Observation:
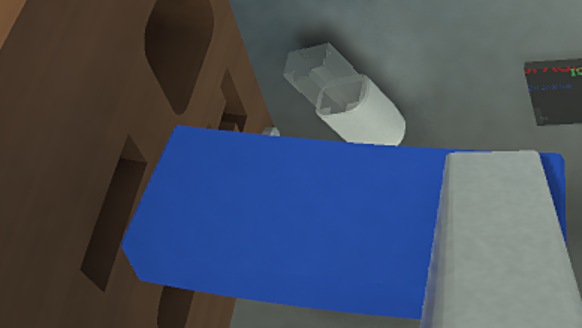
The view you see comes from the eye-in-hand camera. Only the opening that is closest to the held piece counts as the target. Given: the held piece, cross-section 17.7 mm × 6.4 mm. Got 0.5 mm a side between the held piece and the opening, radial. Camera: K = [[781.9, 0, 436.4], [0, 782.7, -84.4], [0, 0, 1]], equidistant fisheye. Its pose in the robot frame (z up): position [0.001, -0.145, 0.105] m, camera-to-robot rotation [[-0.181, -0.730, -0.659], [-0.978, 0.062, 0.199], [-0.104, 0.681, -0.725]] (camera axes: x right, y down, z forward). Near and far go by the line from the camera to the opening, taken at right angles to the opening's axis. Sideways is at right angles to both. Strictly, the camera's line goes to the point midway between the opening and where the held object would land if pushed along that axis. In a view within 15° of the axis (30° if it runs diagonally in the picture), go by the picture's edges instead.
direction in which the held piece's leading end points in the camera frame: [-0.99, -0.03, 0.10]

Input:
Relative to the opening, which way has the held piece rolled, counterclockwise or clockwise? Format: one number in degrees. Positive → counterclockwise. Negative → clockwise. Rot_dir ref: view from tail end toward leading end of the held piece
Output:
-12

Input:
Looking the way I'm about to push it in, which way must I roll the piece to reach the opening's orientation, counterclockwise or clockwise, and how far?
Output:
Counterclockwise, 12°.
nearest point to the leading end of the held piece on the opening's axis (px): (171, 223)

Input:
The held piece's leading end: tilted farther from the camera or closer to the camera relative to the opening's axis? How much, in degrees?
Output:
0 degrees

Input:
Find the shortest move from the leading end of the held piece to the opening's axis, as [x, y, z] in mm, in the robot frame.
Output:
[-6.4, 0.9, -0.1]
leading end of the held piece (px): (153, 199)

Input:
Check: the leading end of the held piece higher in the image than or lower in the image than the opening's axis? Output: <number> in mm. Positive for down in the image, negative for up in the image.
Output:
-2.4

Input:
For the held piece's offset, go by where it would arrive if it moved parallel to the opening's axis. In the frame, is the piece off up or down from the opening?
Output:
up

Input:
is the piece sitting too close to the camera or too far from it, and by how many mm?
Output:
too close to the camera, 6.0 mm

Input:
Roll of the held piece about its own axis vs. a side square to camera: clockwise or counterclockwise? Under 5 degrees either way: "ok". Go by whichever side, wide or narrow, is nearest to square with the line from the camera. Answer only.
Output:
clockwise
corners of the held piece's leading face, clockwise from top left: (172, 131), (183, 161), (135, 272), (120, 244)
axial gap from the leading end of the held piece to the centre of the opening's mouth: 7.6 mm
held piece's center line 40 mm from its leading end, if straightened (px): (519, 241)

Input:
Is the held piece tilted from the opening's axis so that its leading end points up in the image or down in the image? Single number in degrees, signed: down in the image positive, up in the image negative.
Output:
+1

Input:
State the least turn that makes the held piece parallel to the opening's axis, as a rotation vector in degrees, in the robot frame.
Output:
[-1, 0, -1]
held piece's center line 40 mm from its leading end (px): (519, 235)

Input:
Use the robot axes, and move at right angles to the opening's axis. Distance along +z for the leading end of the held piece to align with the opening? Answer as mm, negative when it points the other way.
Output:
-0.1
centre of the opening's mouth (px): (115, 212)
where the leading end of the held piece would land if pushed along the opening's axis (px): (95, 188)
